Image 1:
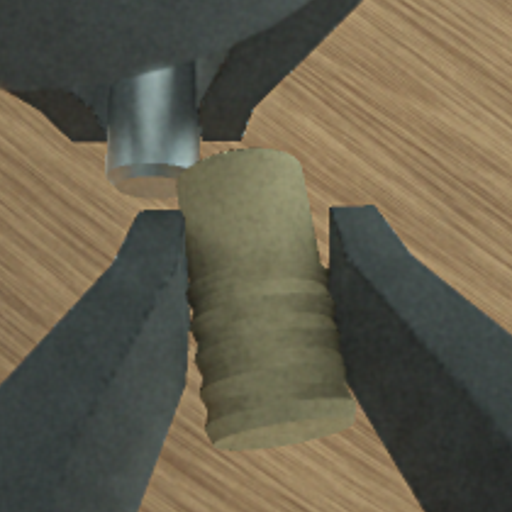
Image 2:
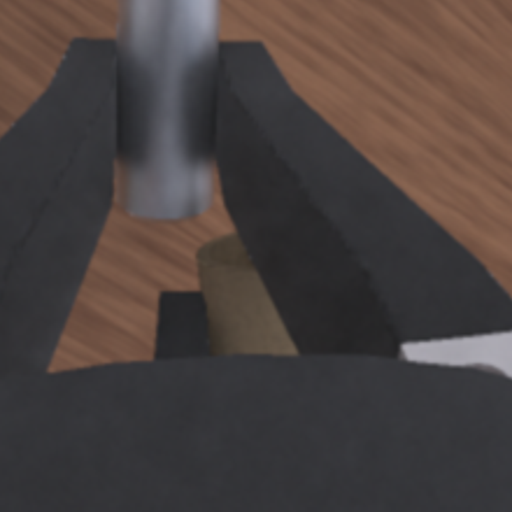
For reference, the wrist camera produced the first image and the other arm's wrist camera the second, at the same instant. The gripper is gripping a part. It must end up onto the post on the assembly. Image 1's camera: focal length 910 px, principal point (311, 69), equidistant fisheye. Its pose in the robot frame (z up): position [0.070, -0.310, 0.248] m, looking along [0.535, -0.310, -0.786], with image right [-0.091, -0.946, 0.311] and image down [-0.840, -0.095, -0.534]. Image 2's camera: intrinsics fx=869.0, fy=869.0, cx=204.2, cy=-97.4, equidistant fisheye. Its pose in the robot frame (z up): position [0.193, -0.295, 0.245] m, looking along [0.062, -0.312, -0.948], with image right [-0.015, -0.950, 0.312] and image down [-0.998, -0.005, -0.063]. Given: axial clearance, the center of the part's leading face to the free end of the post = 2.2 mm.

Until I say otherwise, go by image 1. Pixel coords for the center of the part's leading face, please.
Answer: (239, 177)

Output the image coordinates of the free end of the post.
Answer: (153, 188)

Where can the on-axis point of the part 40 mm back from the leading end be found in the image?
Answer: (276, 396)

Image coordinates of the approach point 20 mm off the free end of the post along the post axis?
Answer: (152, 290)

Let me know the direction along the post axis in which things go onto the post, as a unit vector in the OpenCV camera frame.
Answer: [-0.05, -0.91, 0.42]

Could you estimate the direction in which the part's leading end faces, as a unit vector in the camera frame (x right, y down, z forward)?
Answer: [-0.18, -0.83, 0.52]

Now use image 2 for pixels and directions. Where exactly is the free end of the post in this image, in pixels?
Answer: (164, 208)

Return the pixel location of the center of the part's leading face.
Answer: (259, 247)

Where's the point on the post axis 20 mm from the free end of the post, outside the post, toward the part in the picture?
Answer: (163, 298)

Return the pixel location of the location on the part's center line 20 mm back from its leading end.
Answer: (269, 345)

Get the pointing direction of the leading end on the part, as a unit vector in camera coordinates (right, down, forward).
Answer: [-0.11, -0.99, 0.06]

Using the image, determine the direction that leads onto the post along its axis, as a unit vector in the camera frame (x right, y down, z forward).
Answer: [0.03, -1.00, -0.07]

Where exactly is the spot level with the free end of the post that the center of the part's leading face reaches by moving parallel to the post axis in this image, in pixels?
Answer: (260, 236)

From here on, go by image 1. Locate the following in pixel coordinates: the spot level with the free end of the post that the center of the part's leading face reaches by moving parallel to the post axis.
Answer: (238, 166)

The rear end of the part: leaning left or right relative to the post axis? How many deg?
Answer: right, 7 deg

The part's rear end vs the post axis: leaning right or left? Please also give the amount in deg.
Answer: right, 7 deg

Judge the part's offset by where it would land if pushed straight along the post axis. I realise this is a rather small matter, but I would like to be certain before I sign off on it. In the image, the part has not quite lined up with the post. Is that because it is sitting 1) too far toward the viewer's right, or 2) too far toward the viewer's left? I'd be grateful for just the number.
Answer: 1

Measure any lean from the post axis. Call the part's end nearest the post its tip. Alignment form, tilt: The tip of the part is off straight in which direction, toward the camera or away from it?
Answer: The tip is off straight by 8° away from the camera.

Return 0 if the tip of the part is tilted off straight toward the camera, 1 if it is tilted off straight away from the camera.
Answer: 1

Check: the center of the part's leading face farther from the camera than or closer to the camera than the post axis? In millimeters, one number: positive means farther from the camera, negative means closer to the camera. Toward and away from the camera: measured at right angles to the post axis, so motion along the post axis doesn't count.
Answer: -13.2

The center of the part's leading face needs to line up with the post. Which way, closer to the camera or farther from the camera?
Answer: farther

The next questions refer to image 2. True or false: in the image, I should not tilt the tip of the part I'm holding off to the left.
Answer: True
